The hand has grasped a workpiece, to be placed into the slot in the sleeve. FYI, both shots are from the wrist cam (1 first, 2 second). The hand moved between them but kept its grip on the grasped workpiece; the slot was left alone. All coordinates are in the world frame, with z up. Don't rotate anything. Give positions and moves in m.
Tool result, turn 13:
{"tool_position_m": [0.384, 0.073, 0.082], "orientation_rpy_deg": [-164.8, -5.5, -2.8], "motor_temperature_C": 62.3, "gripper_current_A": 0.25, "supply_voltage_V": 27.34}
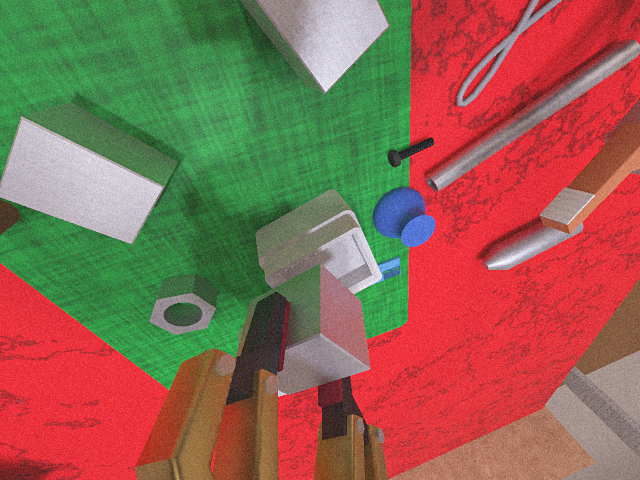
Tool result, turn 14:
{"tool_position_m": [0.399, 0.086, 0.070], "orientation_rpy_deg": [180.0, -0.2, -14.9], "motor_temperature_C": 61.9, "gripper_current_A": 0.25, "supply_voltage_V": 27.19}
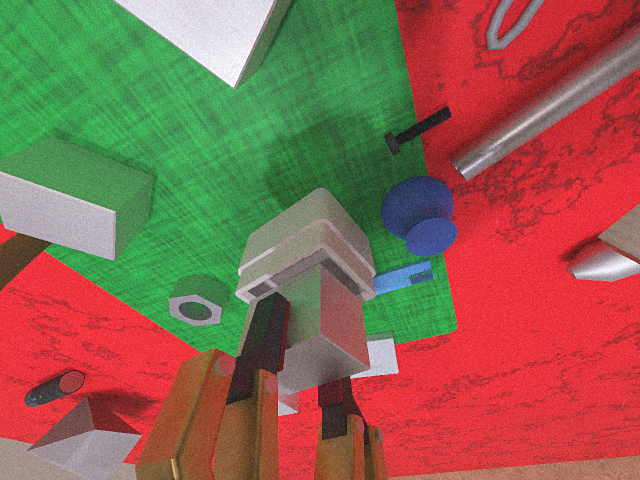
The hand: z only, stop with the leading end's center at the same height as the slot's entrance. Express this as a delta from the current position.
[0.000, 0.000, -0.003]
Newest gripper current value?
0.25 A
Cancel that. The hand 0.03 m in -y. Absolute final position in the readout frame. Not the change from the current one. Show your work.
Now at [0.399, 0.086, 0.070]
Move by [0.000, -0.030, 0.000]
x: 0.399 + 0.000 = 0.399
y: 0.086 - 0.030 = 0.056
z: 0.070 + 0.000 = 0.070
Answer: [0.399, 0.056, 0.070]
